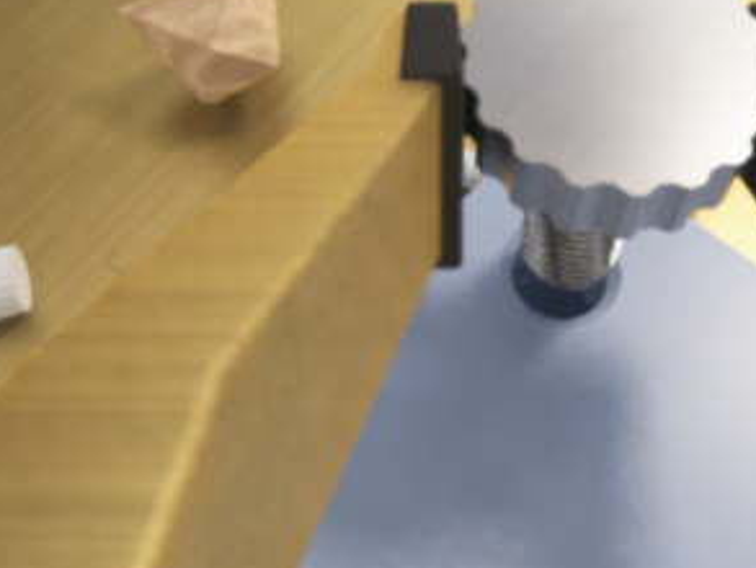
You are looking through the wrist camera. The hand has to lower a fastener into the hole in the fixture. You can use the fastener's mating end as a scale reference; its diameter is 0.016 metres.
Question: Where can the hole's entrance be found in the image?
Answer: [560, 268]
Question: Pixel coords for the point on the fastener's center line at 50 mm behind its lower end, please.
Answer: [613, 66]
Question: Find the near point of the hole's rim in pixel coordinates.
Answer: [550, 312]
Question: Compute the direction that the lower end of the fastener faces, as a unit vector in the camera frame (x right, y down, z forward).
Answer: [0.01, 0.61, 0.79]
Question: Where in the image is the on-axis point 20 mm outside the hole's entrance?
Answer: [573, 207]
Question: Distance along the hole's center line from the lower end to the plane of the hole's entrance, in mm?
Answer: 6 mm
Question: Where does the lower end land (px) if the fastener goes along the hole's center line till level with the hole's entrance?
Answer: [563, 263]
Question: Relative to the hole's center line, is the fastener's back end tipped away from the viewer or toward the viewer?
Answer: toward
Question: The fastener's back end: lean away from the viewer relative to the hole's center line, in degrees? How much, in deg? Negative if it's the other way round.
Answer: -2.9
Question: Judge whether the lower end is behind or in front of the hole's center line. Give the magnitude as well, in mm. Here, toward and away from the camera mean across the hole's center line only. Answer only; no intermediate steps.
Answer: behind, 1 mm
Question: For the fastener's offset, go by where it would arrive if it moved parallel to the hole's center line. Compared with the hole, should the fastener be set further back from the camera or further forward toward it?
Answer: Further forward
